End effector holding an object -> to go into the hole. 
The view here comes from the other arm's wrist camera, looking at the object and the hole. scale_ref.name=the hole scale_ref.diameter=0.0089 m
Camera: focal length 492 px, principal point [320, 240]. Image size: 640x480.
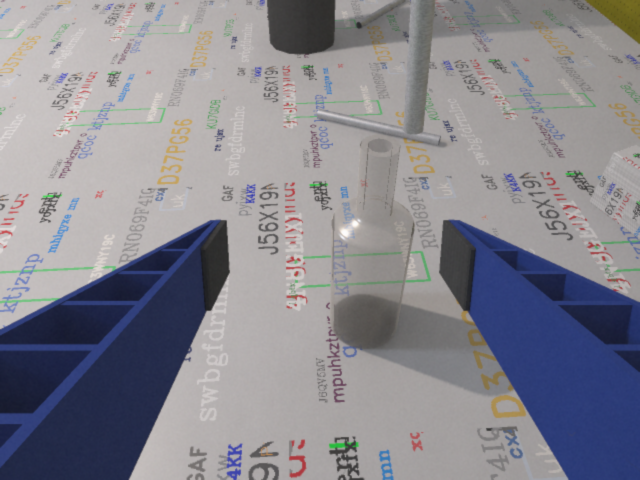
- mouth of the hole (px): [380, 145]
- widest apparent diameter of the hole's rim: 25 px
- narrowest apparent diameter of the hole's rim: 14 px
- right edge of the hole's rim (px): [392, 146]
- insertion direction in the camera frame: [0.01, 0.71, 0.70]
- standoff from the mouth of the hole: 1.5 mm
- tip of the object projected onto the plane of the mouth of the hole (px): [412, 132]

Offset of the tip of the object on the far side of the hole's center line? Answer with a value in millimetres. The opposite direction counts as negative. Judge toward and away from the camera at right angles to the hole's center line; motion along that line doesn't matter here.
+10.4

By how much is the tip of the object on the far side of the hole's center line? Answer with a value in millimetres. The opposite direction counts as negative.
+10.4

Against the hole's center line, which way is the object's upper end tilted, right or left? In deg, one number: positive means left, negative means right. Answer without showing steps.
+3.3

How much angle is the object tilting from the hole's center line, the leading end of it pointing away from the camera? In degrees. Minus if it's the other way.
-1.5

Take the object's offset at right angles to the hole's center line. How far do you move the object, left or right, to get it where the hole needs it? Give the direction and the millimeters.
11.2 mm left
